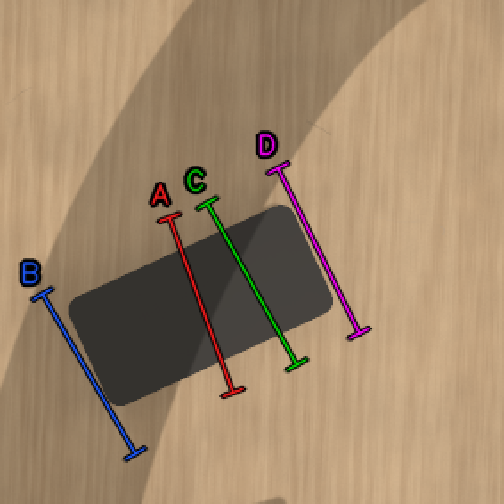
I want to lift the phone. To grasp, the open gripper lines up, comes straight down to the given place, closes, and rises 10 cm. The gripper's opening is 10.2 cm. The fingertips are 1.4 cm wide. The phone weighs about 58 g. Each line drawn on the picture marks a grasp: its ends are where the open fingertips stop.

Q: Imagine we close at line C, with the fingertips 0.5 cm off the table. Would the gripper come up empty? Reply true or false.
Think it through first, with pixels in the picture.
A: Open fingertips: [207, 203] and [296, 364]
Way in: clear.
The fingers overlap it by 0.3 cm from their tips.
Width at the pads: 6.6 cm
Once gripped, the pads press on it about 5° from head-on.
Weight: about 58 g
Center of mass: [199, 305], 3.1 cm horizontally from the middle of where it's gripped
The pads can hold that.
Answer: false
